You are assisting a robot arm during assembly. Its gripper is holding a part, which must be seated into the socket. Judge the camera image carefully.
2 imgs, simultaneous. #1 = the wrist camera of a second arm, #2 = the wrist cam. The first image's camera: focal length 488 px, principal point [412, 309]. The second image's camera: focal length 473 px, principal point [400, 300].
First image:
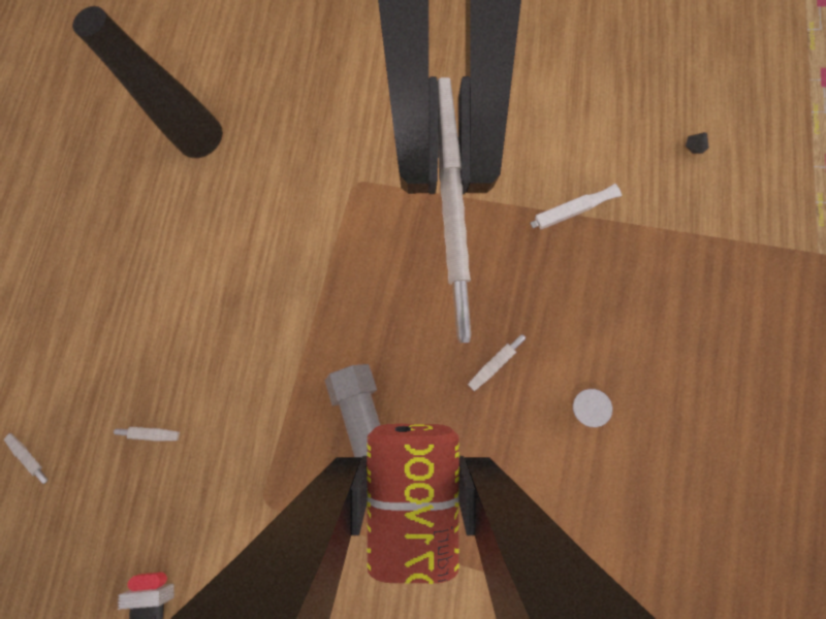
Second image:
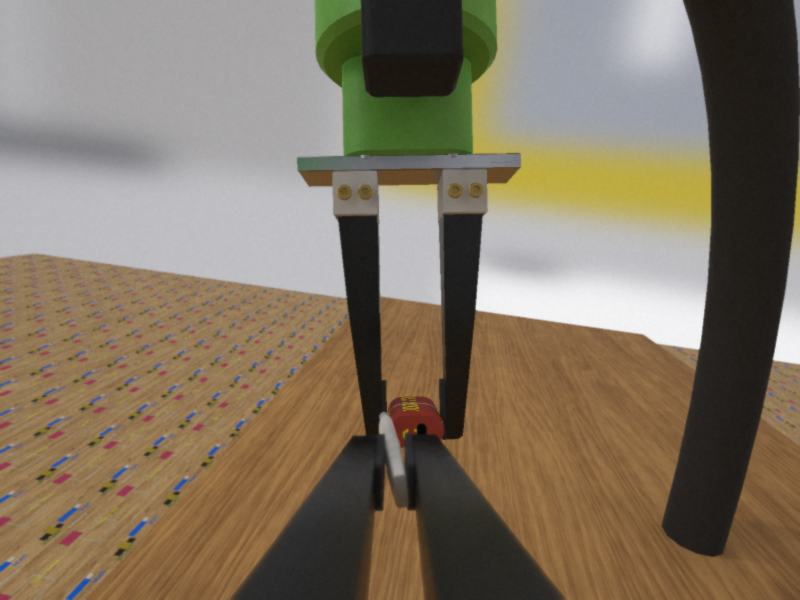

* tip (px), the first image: [464, 342]
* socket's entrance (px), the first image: [402, 428]
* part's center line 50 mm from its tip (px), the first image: [445, 117]
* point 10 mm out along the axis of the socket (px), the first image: [402, 387]
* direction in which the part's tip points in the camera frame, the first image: [0.08, 1.00, -0.04]
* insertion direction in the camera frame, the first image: [0.00, 1.00, 0.01]
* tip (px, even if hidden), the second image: [383, 418]
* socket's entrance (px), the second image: [421, 431]
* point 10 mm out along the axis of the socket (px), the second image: [423, 438]
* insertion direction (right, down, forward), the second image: [-0.01, 0.03, 1.00]
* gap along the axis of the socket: 21.5 mm
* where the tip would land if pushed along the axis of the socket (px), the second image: [385, 406]
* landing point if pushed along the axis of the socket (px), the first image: [464, 440]
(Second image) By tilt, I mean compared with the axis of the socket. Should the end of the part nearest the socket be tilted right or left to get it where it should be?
right
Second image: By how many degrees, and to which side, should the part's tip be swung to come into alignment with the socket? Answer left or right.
4.7 degrees, right
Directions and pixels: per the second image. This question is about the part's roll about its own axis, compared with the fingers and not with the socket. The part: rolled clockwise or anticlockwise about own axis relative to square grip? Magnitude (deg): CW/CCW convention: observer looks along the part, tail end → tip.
anticlockwise, 4.7°
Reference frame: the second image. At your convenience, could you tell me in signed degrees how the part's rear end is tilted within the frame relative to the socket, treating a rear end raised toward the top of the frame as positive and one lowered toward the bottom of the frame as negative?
-3.0°
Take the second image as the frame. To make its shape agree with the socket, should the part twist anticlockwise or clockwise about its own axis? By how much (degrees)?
clockwise, 4.8°
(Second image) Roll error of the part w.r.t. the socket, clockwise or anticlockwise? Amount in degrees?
anticlockwise, 4.8°
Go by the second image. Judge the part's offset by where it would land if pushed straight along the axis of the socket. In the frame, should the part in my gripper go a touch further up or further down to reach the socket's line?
down
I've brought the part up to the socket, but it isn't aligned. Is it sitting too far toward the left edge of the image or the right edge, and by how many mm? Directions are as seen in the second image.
The left edge, 13.8 mm
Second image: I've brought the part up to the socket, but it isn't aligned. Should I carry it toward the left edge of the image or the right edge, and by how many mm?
The right edge, 13.8 mm
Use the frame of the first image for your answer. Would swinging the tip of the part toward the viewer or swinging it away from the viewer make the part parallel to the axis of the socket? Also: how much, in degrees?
away, 3.0°
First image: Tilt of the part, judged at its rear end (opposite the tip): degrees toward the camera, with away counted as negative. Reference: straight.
-3.0°
